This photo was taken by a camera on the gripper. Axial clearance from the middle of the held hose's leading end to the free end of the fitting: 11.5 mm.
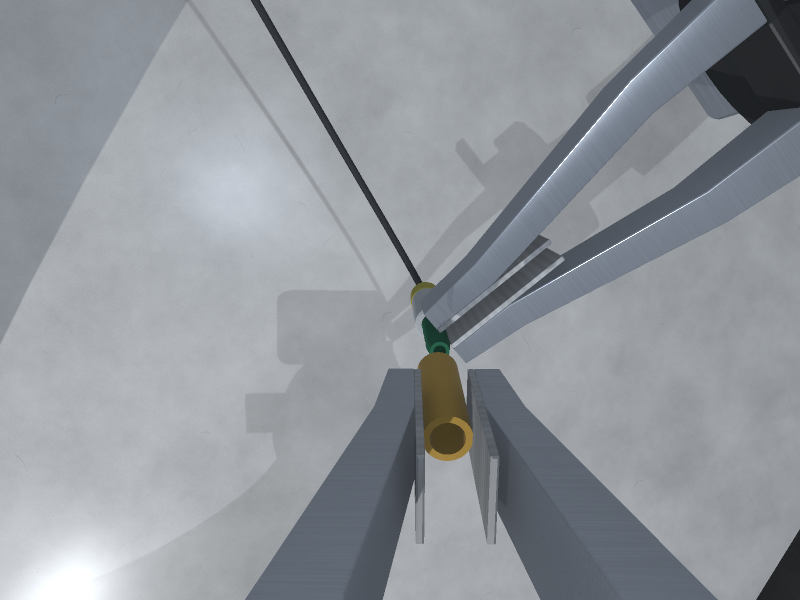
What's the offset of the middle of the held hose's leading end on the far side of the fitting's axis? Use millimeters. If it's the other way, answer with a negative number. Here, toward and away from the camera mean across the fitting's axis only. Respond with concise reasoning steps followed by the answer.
Leading end at (437, 370), fitting at (439, 351)
Gap along the axis ≈ 11.5 mm
Pushed straight on, it lands at (434, 355)
Its miss has a component of 2.6 px to the far side
Scale that way ≈ 3.48 px/mm
Offset = 2.6 / 3.48 = 0.7 mm
Answer: 0.7

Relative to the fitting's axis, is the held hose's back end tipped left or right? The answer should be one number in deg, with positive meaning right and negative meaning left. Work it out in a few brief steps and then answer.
Leading end at (437, 370)
30 mm back along its center line: (446, 432)
If it were straight, that would be at (449, 422)
The difference has a component of 4.8 px left
At about 4.86 px/mm, that's 4.8 / 4.86 = 1.0 mm
Its back end leans asin(1.0 / 30) = 2° that way, so its leading end points right
Answer: -2

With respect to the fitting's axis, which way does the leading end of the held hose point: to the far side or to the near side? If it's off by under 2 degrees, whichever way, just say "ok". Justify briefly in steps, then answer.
Leading end at (437, 370)
30 mm back along its center line: (446, 432)
If it were straight, that would be at (449, 422)
The difference has a component of 9.7 px to the far side
At about 4.46 px/mm, that's 9.7 / 4.46 = 2.2 mm
Its back end leans asin(2.2 / 30) = 4° that way, so its leading end points to the near side
Answer: Near side
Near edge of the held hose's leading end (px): (432, 352)
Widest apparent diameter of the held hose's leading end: 41 px
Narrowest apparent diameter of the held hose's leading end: 37 px
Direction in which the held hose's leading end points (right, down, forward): [-0.01, -0.31, 0.95]
